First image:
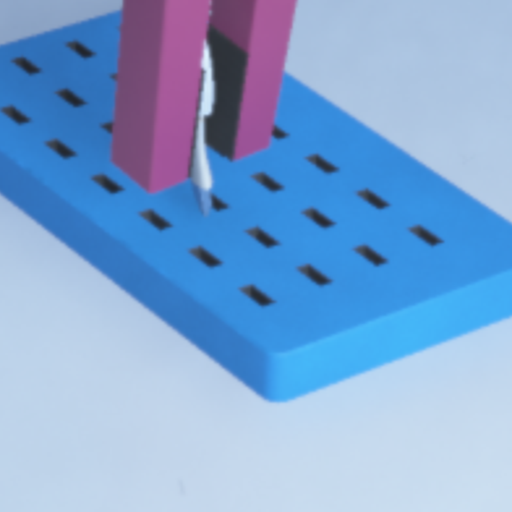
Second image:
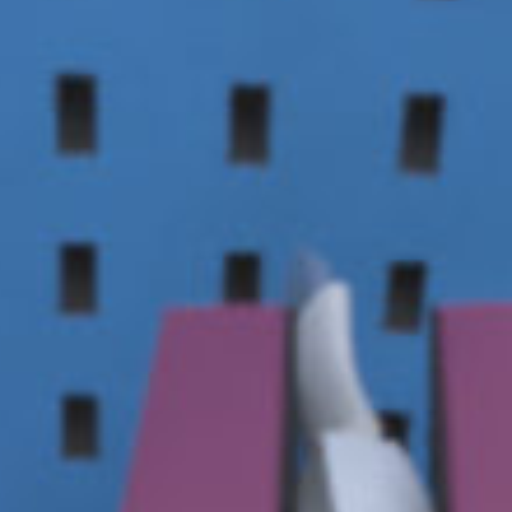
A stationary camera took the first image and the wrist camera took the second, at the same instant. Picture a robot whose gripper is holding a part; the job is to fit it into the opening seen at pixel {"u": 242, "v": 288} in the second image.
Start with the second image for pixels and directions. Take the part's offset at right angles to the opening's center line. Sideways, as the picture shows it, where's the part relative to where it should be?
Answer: Too far right
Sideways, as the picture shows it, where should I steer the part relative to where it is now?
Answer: Further left
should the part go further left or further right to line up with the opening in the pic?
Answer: further left
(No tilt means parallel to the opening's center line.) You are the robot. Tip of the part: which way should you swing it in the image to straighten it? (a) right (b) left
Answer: a
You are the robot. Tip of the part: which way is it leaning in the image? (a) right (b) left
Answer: b
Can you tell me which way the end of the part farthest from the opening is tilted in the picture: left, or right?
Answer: Right
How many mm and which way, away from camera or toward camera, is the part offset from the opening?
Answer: 3.0 mm toward the camera.
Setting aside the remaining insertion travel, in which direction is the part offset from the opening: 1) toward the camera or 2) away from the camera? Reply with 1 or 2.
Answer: 1
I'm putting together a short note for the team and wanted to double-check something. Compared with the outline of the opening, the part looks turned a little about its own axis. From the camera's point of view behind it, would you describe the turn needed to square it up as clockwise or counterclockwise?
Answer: Counterclockwise
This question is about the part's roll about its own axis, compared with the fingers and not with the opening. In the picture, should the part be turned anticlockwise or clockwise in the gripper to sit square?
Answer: anticlockwise
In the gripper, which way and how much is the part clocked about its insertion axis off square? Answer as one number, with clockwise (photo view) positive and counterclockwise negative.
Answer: 22°
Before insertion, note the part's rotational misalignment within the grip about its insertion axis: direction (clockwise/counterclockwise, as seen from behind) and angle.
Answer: Clockwise, 22°
